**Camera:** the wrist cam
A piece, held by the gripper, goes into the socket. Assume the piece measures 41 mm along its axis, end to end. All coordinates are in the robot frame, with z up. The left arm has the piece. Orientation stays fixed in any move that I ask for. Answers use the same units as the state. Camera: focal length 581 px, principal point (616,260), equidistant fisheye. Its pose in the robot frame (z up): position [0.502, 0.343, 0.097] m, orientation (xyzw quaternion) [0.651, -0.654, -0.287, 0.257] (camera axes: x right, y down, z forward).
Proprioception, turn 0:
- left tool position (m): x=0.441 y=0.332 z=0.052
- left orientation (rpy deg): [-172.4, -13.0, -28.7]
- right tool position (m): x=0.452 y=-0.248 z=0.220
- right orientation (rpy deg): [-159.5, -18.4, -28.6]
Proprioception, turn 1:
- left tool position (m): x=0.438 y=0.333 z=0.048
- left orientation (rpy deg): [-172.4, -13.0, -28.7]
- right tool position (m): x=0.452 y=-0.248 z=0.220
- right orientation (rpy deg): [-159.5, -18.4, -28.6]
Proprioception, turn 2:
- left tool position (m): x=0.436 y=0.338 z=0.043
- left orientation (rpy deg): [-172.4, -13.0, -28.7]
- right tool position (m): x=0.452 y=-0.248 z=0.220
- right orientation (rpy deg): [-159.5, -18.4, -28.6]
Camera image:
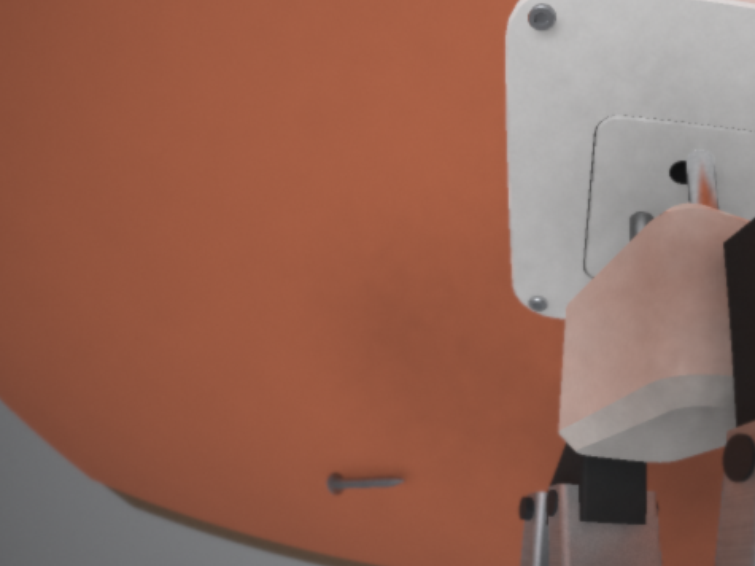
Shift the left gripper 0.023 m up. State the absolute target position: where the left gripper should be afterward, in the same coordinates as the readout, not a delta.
x=0.436 y=0.338 z=0.066
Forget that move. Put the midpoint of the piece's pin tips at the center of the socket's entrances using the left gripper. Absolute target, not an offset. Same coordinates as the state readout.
x=0.428 y=0.337 z=0.040
